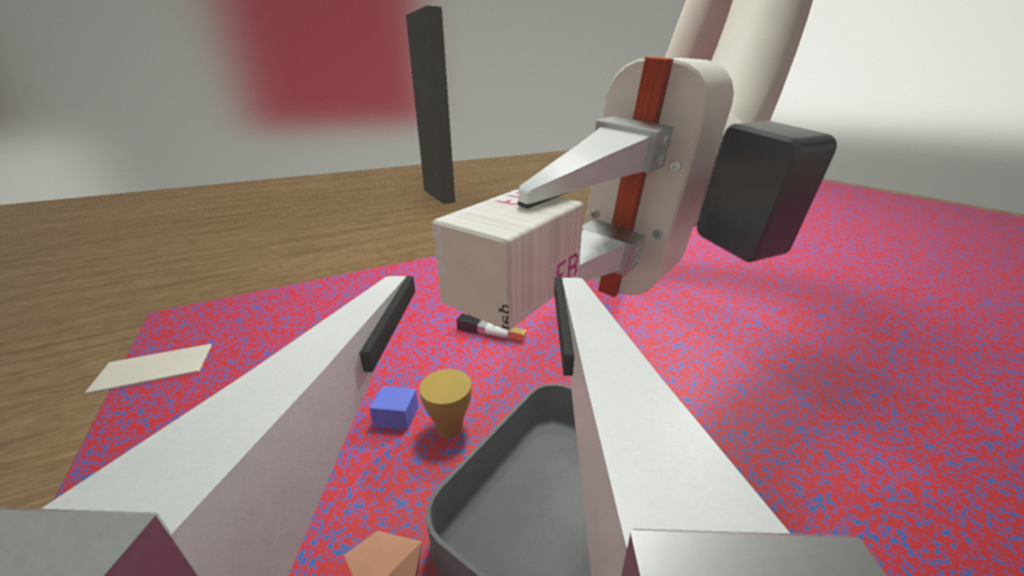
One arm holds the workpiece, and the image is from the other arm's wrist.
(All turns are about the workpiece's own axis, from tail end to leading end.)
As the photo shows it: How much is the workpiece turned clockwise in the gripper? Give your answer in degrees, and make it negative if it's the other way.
-5
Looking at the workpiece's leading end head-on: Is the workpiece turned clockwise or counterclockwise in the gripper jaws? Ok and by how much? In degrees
counterclockwise, 5 degrees
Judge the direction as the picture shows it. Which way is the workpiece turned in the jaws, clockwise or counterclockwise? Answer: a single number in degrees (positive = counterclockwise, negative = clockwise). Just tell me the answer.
+5
